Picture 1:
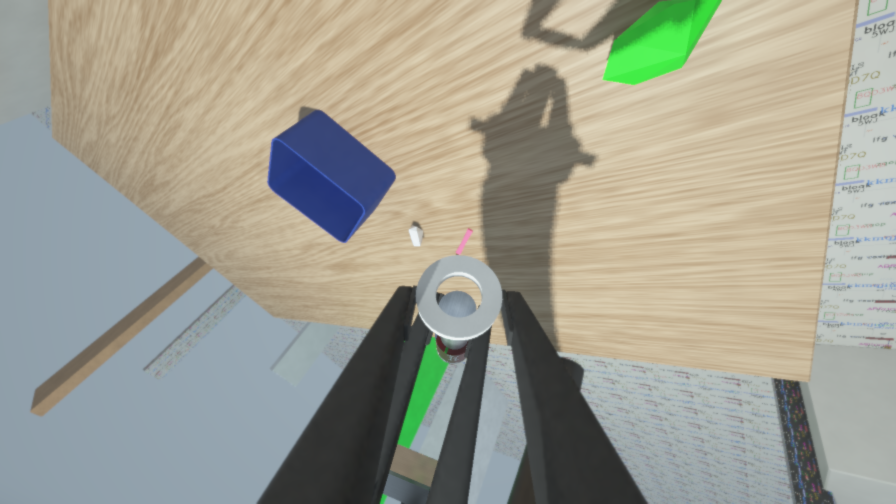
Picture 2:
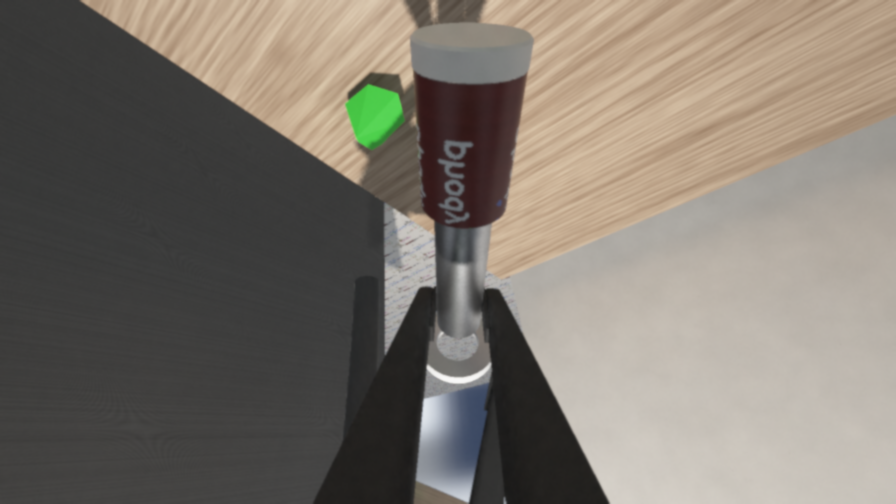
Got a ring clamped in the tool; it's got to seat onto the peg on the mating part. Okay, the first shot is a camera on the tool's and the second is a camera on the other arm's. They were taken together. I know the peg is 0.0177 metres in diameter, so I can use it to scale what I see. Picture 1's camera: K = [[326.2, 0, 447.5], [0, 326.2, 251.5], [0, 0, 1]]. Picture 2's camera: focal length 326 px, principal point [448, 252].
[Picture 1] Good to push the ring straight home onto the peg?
Yes. It's lined up and straight, so slide it straight on.
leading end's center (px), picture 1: [458, 297]
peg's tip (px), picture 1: [457, 309]
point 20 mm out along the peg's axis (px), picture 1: [458, 295]
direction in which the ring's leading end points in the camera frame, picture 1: [0.00, 0.44, 0.90]
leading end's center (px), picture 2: [457, 340]
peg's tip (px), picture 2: [458, 319]
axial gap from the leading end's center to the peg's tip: 16.6 mm
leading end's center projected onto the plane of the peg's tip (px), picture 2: [458, 319]
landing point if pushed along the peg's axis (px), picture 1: [457, 308]
